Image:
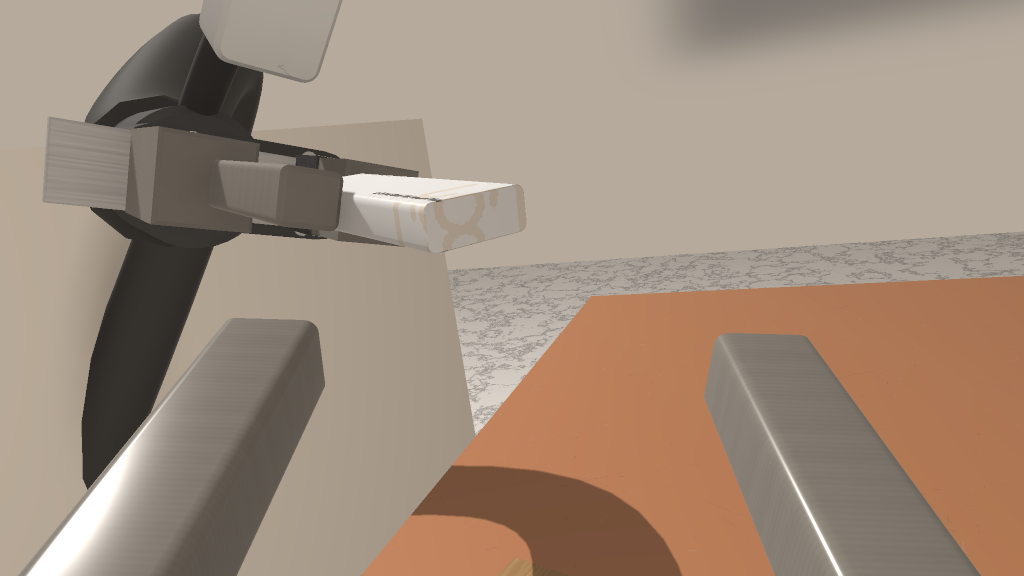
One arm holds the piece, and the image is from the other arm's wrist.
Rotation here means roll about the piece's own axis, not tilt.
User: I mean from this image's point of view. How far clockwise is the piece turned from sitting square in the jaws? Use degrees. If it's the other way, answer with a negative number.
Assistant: -17
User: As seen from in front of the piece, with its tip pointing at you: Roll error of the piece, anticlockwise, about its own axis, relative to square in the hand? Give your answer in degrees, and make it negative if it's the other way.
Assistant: 17
